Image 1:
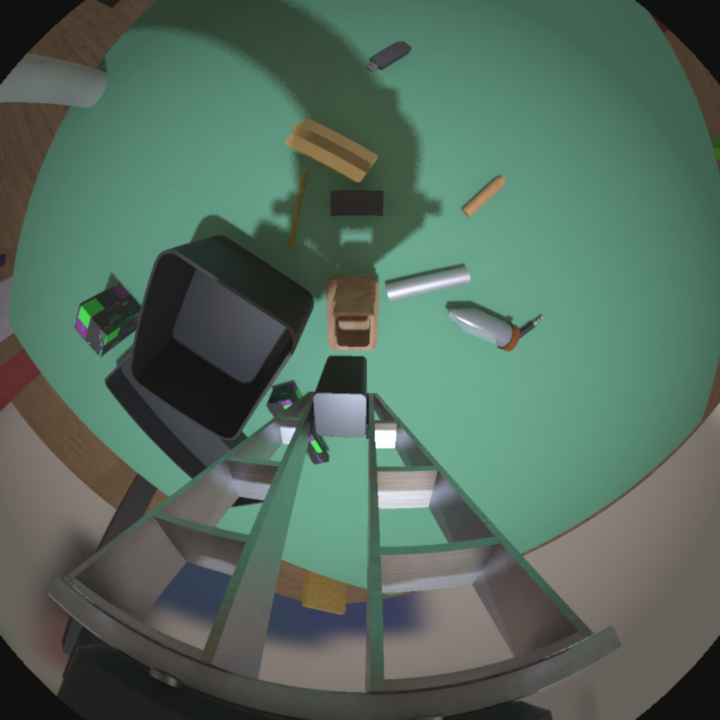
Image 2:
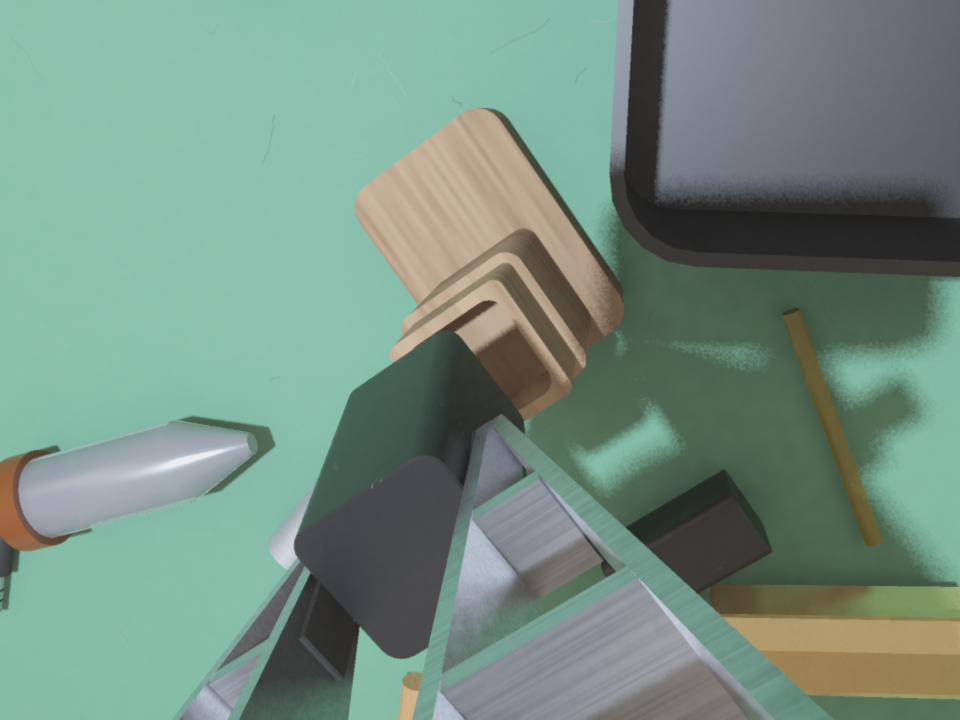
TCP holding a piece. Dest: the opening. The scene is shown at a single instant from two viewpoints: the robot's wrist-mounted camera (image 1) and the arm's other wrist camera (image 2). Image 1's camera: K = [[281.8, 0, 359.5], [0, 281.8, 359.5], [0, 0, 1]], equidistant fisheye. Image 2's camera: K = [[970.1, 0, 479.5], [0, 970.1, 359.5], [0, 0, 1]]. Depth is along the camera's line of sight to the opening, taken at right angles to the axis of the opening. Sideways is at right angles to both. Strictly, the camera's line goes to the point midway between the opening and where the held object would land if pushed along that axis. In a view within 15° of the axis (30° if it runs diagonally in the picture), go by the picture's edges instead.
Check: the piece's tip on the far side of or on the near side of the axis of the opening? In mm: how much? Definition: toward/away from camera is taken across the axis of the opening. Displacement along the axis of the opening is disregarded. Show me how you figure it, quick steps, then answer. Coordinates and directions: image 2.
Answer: Image 2: tip at (436, 412), opening at (479, 370)
Image 1: tip at (346, 374), opening at (353, 331)
Let g be the gap along the axis, d the offset away from image 2's camera, and s the offset to the right in image 2
s ≈ -2.8 mm
In image 2 it looks 8.1 mm out along the axis: 0.29 g + 0.96 d + 0.03 s = 8.1
In image 1 it looks 20.4 mm out along the axis: 0.41 g - 0.45 d - 0.79 s = 20.4
Solving: g = 40.3 mm, d = -3.7 mm
Answer: 3.7 mm to the near side
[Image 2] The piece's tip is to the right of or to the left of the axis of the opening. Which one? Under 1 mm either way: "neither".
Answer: left
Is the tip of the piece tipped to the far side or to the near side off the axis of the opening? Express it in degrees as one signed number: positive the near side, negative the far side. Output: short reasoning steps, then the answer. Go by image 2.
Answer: Tip at (436, 412)
30 mm back along its center line: (418, 524)
If it were straight, that would be at (388, 495)
The difference has a component of 11.4 px to the far side
At about 8.25 px/mm, that's 11.4 / 8.25 = 1.4 mm
Its rear end leans asin(1.4 / 30) = 3° that way, so its tip points to the near side
Answer: 3
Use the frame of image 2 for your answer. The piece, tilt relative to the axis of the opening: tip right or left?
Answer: left
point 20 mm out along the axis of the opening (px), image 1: (352, 347)
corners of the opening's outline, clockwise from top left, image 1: (335, 315), (370, 316), (369, 346), (336, 346)
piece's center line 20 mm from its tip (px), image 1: (343, 393)
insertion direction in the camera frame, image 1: [0.00, -0.50, 0.87]
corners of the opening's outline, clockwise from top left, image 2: (402, 354), (493, 293), (558, 385), (467, 443)
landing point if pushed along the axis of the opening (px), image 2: (476, 344)
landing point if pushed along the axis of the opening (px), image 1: (349, 338)
